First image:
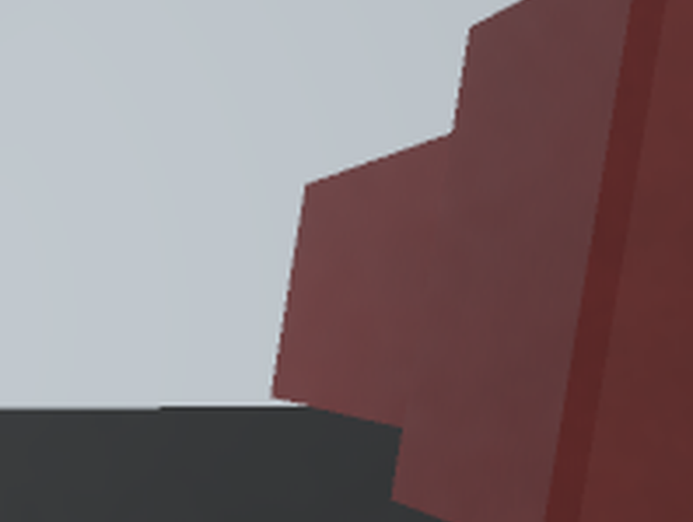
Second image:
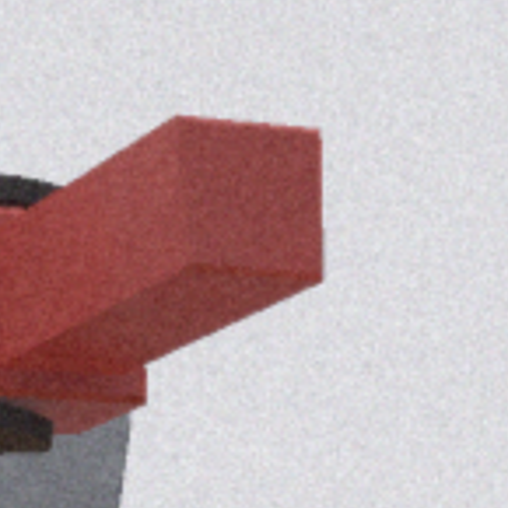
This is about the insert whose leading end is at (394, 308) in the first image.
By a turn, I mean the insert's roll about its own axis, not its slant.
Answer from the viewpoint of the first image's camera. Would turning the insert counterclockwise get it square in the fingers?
yes
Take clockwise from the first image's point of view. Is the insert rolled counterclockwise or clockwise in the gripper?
clockwise
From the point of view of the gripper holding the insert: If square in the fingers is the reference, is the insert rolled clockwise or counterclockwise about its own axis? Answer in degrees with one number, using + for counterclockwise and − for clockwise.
-9
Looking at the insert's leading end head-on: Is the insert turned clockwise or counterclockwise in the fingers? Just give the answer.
counterclockwise
